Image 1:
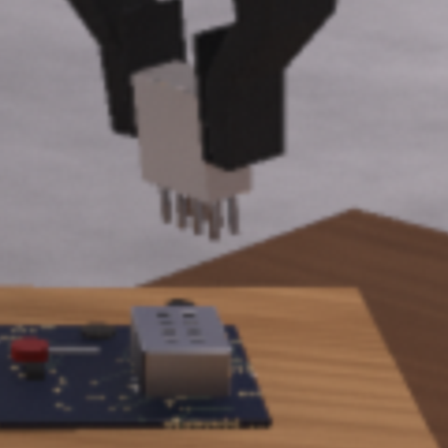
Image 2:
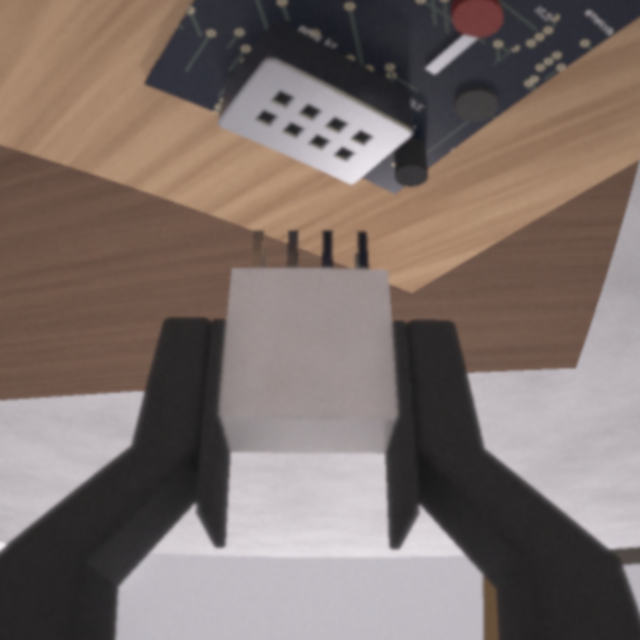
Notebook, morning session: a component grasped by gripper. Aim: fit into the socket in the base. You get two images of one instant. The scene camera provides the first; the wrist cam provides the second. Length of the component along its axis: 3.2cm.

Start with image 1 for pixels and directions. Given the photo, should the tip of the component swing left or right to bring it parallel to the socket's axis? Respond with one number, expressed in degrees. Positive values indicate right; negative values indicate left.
-6
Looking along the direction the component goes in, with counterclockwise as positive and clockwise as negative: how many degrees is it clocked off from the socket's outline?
32°
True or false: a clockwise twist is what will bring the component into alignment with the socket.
True
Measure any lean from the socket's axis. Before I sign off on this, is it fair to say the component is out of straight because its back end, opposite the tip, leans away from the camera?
No
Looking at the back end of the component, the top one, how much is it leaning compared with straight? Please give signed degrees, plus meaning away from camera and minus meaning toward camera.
-3°
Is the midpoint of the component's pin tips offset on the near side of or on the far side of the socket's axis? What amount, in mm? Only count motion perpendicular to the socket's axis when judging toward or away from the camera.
Far side, 3.1 mm
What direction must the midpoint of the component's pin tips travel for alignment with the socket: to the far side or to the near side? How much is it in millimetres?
Near side, 3.1 mm
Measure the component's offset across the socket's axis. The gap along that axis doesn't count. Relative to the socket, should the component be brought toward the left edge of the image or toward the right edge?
It should be brought toward the left edge.
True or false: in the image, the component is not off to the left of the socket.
True
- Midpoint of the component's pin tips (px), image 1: [200, 227]
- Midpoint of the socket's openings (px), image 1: [180, 327]
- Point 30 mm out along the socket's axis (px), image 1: [185, 186]
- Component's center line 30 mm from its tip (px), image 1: [188, 85]
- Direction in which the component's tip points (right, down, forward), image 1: [0.01, 0.90, 0.43]
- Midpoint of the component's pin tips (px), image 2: [310, 244]
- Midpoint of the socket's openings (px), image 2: [315, 127]
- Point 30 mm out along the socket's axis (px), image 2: [305, 281]
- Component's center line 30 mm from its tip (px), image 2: [308, 424]
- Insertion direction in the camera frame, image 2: [0.03, -0.94, 0.34]
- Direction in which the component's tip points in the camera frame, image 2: [-0.01, -0.89, 0.45]
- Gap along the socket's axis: 20.5 mm
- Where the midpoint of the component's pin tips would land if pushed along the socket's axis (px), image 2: [316, 146]
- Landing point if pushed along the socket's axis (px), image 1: [197, 323]
